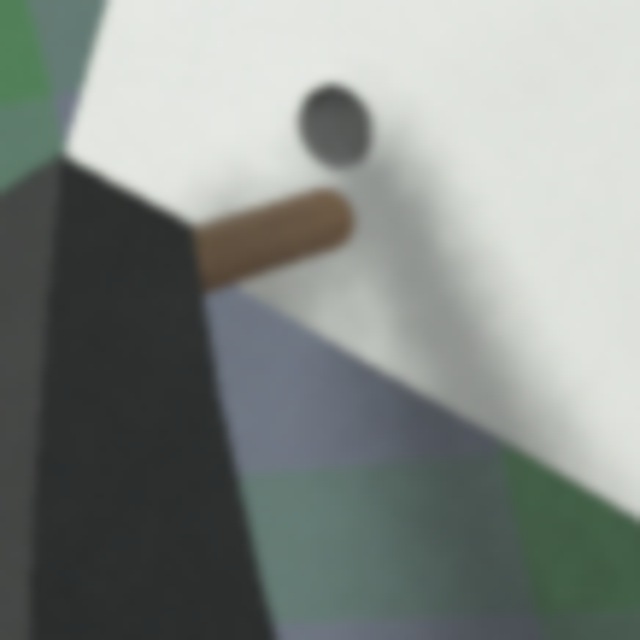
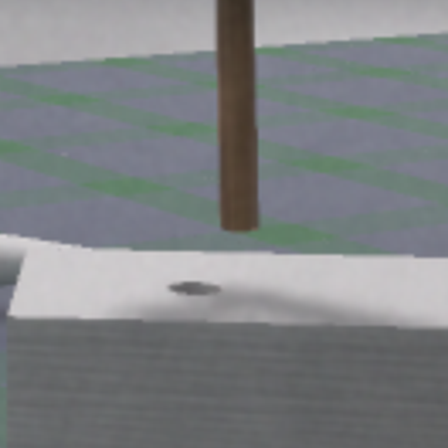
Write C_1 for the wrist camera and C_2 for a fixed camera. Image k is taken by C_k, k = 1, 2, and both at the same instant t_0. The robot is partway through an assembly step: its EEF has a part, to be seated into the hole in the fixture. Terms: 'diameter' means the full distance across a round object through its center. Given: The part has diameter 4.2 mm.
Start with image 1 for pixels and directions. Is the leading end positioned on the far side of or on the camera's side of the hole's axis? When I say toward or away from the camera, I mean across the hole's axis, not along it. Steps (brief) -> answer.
Image 1: leading end at (327, 218), hole at (335, 126)
Image 2: leading end at (239, 229), hole at (194, 288)
Let g be the gap along the axis, d the offset away from image 1's camera, and s the offset downward in image 1
s ≈ 5.4 mm
In image 1 it looks 2.6 mm out along the axis: 0.52 g + 0.85 d - 0.03 s = 2.6
In image 2 it looks 6.4 mm out along the axis: 0.97 g - 0.17 d - 0.16 s = 6.4
Solving: g = 7.3 mm, d = -1.2 mm
=> Camera's side
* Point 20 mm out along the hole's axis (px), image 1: (174, 190)
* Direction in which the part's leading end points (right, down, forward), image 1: [0.49, -0.19, 0.85]
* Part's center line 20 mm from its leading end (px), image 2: (235, 44)
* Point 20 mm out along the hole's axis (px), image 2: (196, 108)
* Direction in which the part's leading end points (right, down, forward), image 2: [0.02, 1.00, 0.01]
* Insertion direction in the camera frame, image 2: [0.00, 1.00, 0.08]
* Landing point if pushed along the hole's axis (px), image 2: (238, 295)
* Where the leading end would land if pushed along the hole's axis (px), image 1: (380, 194)
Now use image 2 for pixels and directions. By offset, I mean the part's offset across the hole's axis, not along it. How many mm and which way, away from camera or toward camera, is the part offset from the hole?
2.7 mm toward the camera.
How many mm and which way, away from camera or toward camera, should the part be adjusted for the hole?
2.7 mm away from the camera.
